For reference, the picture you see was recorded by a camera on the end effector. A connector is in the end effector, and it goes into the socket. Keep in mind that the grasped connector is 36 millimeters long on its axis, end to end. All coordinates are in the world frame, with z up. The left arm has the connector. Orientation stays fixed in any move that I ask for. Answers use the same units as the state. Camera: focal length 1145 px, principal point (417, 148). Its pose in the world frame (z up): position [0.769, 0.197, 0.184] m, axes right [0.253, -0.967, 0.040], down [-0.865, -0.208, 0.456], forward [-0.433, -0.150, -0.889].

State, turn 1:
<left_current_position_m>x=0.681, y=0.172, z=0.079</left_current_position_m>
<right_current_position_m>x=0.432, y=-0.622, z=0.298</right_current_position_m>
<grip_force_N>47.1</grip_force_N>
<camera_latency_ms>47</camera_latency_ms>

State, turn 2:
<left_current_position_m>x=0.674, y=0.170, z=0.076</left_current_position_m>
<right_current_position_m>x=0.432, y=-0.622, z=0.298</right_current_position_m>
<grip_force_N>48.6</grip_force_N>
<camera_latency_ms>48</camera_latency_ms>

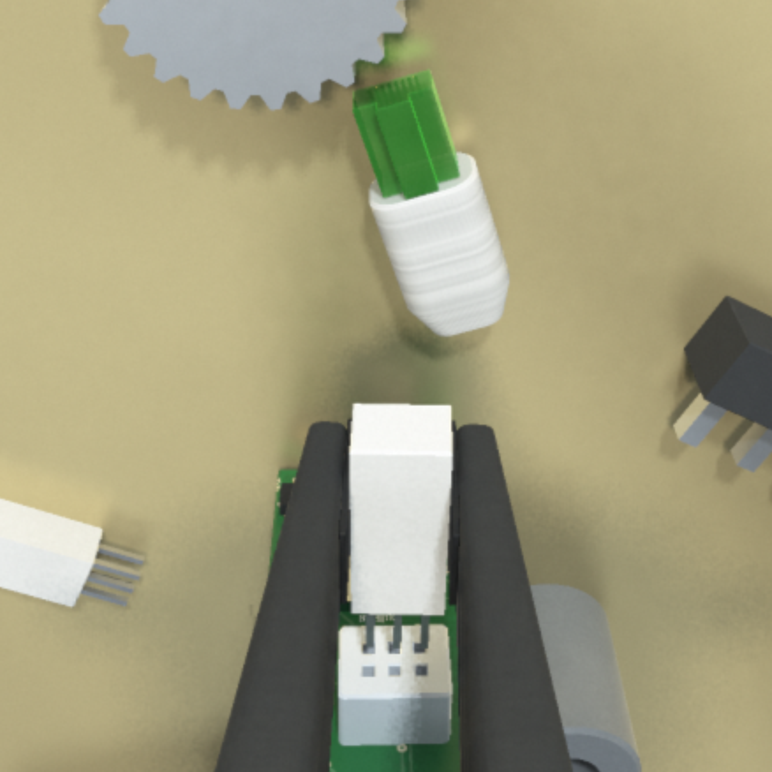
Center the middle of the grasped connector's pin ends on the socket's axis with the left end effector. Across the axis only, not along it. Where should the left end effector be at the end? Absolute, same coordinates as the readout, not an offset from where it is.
x=0.674, y=0.170, z=0.075
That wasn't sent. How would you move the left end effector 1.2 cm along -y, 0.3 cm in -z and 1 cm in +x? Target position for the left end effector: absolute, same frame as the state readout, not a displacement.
x=0.684, y=0.158, z=0.073
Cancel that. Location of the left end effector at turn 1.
x=0.681, y=0.172, z=0.079
